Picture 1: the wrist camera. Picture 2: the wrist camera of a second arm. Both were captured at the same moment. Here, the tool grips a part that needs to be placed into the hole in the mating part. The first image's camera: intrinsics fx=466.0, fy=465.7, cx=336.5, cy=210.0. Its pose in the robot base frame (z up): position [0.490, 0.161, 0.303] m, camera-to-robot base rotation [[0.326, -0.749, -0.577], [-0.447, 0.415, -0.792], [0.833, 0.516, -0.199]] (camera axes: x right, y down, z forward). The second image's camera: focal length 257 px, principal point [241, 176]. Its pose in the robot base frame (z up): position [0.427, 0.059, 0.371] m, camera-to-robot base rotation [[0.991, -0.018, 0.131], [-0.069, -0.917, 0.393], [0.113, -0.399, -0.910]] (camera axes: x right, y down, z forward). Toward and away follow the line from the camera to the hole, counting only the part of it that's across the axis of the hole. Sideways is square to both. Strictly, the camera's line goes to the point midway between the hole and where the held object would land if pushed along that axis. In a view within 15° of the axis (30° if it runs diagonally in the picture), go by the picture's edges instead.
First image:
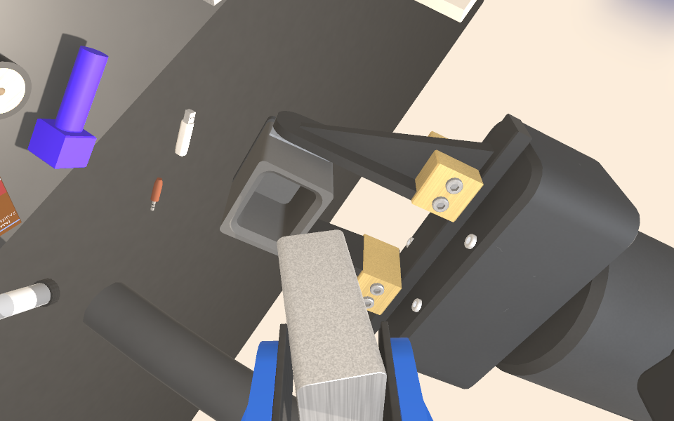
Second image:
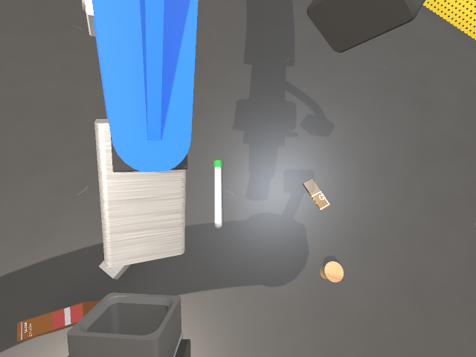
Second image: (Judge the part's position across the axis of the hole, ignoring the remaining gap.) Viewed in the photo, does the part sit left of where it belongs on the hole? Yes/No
No

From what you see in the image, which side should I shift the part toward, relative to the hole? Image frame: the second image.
The left

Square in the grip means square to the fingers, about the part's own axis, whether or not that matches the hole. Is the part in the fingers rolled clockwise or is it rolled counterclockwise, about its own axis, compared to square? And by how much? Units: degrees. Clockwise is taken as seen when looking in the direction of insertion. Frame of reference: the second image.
0°

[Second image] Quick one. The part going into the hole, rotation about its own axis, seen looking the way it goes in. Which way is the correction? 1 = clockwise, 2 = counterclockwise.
1

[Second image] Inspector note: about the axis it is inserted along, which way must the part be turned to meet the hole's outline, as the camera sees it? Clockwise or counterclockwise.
clockwise

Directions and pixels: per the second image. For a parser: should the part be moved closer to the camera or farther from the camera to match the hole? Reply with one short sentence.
It should be moved farther from the camera.

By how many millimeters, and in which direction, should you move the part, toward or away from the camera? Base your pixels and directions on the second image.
12 mm away from the camera

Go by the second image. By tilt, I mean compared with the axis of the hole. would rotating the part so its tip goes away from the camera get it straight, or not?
no

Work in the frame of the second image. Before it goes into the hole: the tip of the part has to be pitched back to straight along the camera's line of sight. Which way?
Toward the lens
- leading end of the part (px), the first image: [312, 266]
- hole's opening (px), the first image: [275, 213]
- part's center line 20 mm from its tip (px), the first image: [324, 327]
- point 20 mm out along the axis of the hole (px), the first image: [269, 257]
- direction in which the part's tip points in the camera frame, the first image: [-0.19, -0.61, 0.77]
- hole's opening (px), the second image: [129, 313]
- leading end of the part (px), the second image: [144, 247]
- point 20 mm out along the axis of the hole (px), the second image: [127, 262]
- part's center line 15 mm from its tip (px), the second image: [143, 205]
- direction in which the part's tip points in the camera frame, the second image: [-0.07, 0.97, 0.25]
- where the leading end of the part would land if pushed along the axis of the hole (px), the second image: [148, 329]
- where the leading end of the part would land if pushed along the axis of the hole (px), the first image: [314, 200]

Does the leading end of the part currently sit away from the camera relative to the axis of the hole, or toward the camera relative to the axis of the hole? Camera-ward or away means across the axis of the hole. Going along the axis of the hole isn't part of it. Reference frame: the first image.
toward

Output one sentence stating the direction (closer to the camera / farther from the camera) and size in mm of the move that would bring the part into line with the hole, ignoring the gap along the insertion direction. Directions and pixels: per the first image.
Move it 7 mm farther from the camera.
